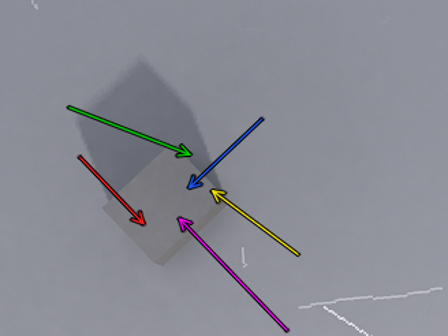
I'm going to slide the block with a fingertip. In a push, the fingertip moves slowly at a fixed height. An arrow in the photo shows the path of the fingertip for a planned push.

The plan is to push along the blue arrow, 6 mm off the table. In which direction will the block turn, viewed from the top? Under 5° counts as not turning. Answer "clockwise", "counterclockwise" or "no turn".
no turn
